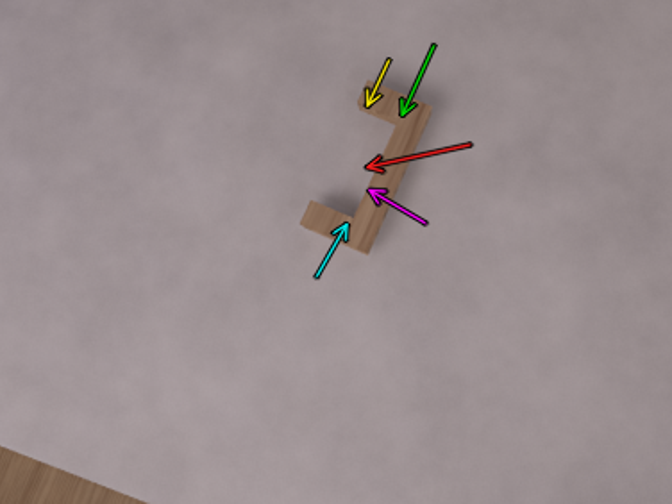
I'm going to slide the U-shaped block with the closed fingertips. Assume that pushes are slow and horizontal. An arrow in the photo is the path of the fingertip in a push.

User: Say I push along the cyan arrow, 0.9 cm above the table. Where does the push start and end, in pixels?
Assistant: From [316, 276] to [346, 224]

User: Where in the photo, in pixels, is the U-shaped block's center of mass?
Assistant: [376, 170]

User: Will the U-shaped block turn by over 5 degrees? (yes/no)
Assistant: no
